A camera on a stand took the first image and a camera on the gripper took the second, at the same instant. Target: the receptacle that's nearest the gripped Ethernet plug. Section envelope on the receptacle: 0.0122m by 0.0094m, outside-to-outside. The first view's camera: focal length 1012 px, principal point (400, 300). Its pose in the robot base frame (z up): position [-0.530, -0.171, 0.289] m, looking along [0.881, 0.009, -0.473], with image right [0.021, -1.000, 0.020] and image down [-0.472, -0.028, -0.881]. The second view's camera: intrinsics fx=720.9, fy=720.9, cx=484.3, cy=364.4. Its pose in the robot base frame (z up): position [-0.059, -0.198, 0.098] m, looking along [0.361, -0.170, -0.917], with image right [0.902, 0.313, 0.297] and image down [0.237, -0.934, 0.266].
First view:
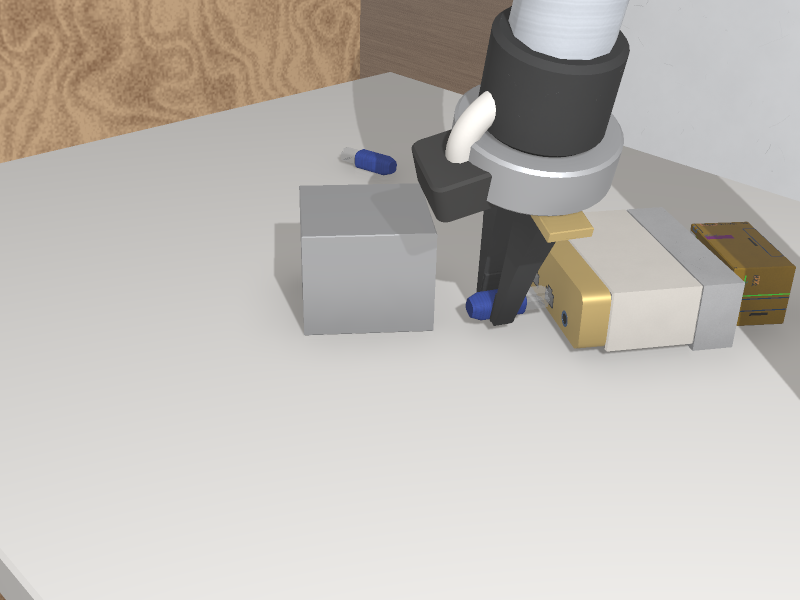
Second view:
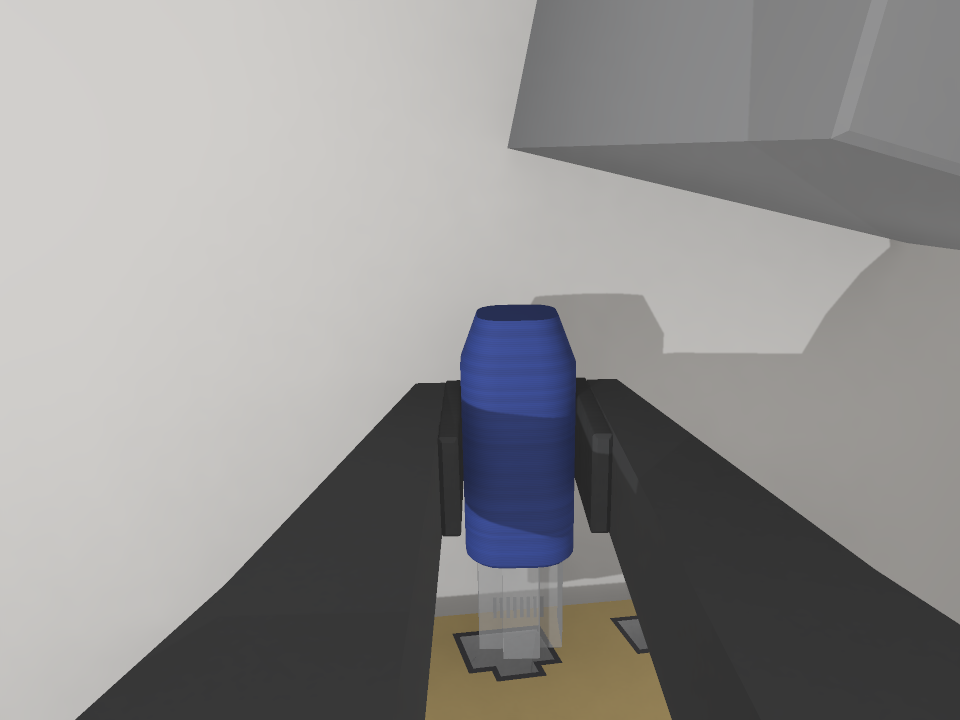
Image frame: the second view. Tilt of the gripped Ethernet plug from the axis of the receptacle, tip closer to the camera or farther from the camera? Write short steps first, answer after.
If it were straight, the gripped Ethernet plug would be seen about 56° from end-on
It's seen about 53° from end-on
Its rear end leans 56 - 53 = 3° closer to the camera, so its tip points farther from the camera
So: farther
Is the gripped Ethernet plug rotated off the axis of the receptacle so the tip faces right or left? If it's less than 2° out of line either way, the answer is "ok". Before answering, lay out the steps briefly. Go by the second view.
Tip at (519, 634)
30 mm back along its center line: (517, 442)
If it were straight, that would be at (545, 440)
The difference has a component of 27.0 px left
At about 7.48 px/mm, that's 27.0 / 7.48 = 3.6 mm
Its rear end leans asin(3.6 / 30) = 7° that way, so its tip points right
So: right
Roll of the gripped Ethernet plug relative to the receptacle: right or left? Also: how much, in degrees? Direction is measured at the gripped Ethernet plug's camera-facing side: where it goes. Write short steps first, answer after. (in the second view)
Across its tip, its midline runs from (479, 635) to (559, 633)
Matched to the receptacle, that would run from (481, 642) to (556, 626)
So it's rolled about 17° left
So: left, 17°
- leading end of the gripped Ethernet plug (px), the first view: (544, 296)
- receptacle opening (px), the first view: (549, 297)
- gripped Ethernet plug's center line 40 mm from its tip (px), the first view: (481, 305)
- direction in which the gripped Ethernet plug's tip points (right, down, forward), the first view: [0.94, -0.14, 0.29]
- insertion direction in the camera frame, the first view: [0.98, -0.08, 0.19]
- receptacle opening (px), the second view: (506, 648)
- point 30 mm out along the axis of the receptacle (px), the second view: (531, 455)
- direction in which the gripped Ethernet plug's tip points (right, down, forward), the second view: [0.02, 0.96, 0.28]
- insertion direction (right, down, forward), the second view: [-0.10, 0.96, 0.25]
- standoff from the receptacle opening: 2.1 mm
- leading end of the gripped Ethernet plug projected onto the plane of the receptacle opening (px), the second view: (517, 646)
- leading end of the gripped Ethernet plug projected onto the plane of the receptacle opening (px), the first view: (548, 295)
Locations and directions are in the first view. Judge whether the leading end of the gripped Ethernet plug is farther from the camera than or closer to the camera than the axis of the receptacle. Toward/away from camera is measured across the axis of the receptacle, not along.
farther
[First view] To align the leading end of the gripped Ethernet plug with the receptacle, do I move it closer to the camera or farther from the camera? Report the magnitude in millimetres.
closer, 1.6 mm
